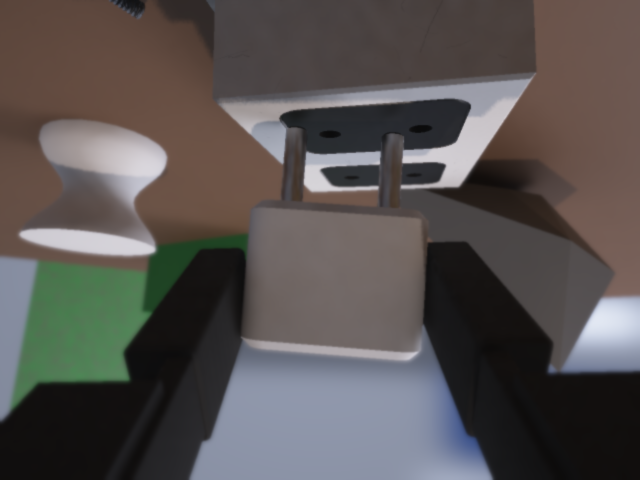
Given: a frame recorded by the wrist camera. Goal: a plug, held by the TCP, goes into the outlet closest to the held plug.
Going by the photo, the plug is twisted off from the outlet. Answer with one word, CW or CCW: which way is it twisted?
CW

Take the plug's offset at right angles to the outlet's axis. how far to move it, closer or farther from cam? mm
farther, 6.0 mm

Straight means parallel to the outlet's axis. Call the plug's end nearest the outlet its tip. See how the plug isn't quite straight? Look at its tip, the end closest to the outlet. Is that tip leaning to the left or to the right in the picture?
Right

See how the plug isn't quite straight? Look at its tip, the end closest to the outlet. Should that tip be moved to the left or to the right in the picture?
Left

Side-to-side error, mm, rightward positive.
-6.0 mm
